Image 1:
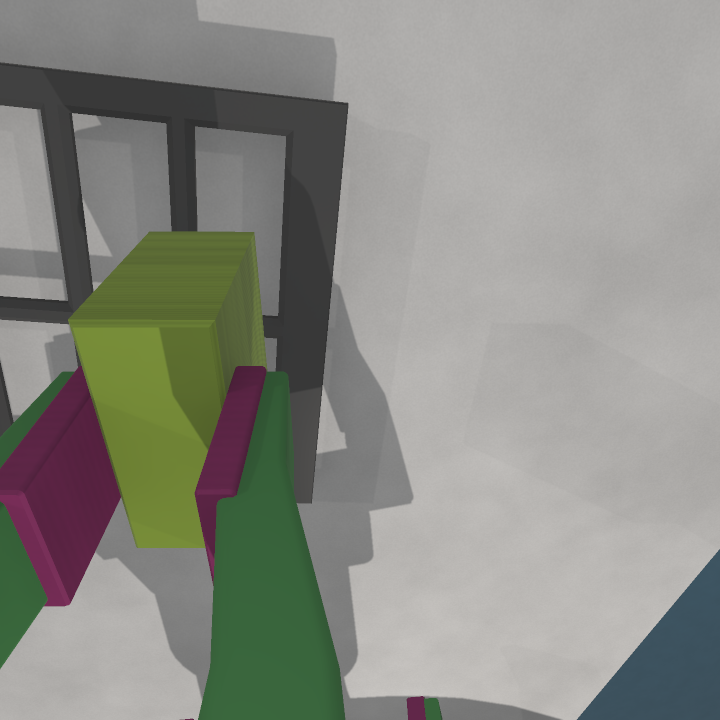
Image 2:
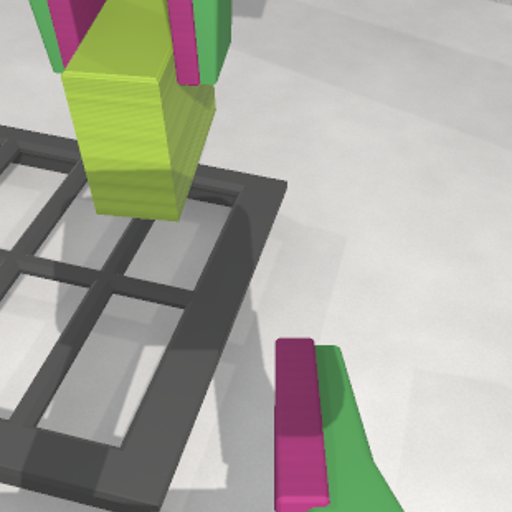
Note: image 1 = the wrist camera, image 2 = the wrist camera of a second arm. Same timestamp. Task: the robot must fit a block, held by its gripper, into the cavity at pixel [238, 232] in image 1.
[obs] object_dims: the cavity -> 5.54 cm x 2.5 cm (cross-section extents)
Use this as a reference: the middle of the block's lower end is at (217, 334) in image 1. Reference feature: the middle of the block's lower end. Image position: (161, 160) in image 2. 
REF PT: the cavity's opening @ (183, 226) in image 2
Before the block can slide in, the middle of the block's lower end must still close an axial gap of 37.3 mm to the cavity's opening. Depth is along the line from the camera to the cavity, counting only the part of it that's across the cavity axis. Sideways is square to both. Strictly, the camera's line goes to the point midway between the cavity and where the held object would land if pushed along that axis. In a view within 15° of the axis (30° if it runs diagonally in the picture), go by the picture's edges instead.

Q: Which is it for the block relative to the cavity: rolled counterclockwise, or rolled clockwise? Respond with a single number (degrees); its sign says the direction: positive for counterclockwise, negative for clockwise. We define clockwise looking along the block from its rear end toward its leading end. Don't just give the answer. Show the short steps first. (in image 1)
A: Across its leading end, its midline runs from (174, 334) to (261, 334)
Matched to the cavity, that would run from (174, 330) to (261, 338)
So it's rolled about 6° counterclockwise
Answer: 6

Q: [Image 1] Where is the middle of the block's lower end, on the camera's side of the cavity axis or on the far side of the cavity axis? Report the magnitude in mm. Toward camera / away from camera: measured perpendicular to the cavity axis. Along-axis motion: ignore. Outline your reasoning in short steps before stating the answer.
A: Image 1: leading end at (217, 334), cavity at (238, 232)
Image 2: leading end at (161, 160), cavity at (183, 226)
Let g be the gap along the axis, d the offset away from image 1's camera, and s the offset to the right in image 1
s ≈ 4.6 mm
In image 1 it looks 25.0 mm out along the axis: 0.3 g + 0.95 d - 0.04 s = 25.0
In image 2 it looks 19.6 mm out along the axis: 0.77 g - 0.49 d - 0.41 s = 19.6
Solving: g = 37.3 mm, d = 14.7 mm
Answer: far side, 14.7 mm

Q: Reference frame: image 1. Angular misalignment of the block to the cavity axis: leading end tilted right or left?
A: right

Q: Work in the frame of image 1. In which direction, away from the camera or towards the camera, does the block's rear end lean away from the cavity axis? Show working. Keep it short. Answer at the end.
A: Leading end at (217, 334)
30 mm back along its center line: (187, 407)
If it were straight, that would be at (195, 400)
The difference has a component of 9.1 px away from the camera
At about 4.11 px/mm, that's 9.1 / 4.11 = 2.2 mm
Its rear end leans asin(2.2 / 30) = 4° that way, so its leading end points towards the camera
Answer: away
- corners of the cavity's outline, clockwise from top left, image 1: (192, 127), (285, 137), (277, 321), (197, 315)
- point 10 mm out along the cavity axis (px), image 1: (234, 242)
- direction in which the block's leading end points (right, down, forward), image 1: [-0.01, -0.53, 0.85]
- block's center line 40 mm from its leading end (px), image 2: (141, 33)
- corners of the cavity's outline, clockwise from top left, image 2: (176, 175), (239, 187), (193, 286), (120, 270)
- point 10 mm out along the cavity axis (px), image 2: (182, 203)
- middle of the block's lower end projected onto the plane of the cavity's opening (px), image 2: (167, 253)
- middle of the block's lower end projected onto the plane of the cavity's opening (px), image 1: (236, 281)

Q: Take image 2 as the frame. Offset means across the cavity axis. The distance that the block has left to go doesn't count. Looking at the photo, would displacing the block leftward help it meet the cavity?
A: No
